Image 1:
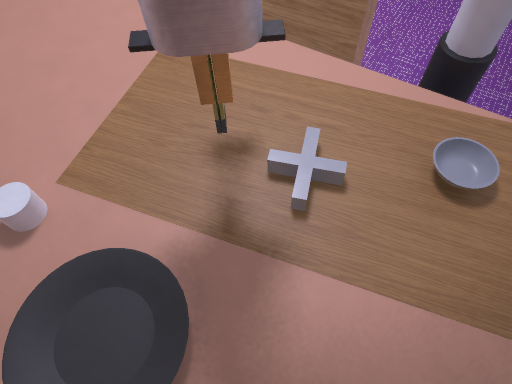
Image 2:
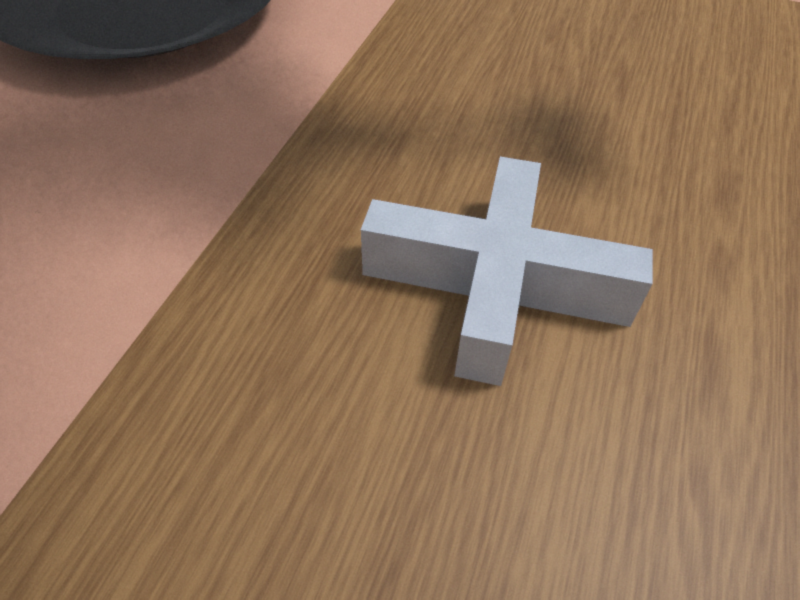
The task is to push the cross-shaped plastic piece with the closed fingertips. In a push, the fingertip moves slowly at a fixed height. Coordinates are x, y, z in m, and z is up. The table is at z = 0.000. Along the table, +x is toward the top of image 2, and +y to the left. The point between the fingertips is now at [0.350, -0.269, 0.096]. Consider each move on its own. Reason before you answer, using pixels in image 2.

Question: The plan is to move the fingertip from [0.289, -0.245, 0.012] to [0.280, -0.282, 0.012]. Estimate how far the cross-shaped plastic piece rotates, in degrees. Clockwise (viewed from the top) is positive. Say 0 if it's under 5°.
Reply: Center of mass: [500, 262]
Path: [444, 196] to [528, 211]
Looking along the push, its line passes 0.036 m left of the center of mass.
Pushing on the left turns it clockwise.
Answer: 28

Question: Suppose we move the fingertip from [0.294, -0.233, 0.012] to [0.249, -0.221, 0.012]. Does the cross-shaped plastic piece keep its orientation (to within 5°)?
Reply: Center of mass: [500, 262]
Path: [420, 187] to [392, 261]
Looking along the push, its line passes 0.044 m right of the center of mass.
Pushing on the right turns it counterclockwise.
Answer: No

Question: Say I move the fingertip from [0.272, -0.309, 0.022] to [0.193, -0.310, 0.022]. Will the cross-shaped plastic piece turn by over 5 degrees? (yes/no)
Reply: Center of mass: [500, 262]
Path: [595, 209] to [639, 363]
Looking along the push, its line passes 0.043 m left of the center of mass.
Pushing on the left turns it clockwise.
Answer: yes

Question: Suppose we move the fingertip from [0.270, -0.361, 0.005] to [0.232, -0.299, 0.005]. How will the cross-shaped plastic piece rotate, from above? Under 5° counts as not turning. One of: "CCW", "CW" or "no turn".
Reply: Center of mass: [500, 262]
Path: [700, 241] to [579, 305]
Looking along the push, its line passes 0.030 m left of the center of mass.
Pushing on the left turns it clockwise.
Answer: CW

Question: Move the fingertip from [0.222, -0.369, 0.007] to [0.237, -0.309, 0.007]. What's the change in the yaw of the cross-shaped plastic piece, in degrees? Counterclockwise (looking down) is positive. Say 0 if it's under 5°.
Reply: Center of mass: [500, 262]
Path: [756, 322] to [603, 293]
The line of the push goes through the center of mass.
That leaves almost no lever to turn it.
Answer: 0

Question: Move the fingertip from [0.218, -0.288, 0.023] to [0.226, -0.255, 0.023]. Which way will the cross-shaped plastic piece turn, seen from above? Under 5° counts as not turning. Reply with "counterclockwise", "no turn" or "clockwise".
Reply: Center of mass: [500, 262]
Path: [569, 307] to [479, 289]
Looking along the push, its line passes 0.023 m left of the center of mass.
Pushing on the left turns it clockwise.
Answer: clockwise

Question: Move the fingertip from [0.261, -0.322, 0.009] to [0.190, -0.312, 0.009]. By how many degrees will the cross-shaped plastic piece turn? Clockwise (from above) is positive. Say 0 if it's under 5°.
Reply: Center of mass: [500, 262]
Path: [624, 248] to [635, 389]
Looking along the push, its line passes 0.054 m left of the center of mass.
Pushing on the left turns it clockwise.
Answer: 45
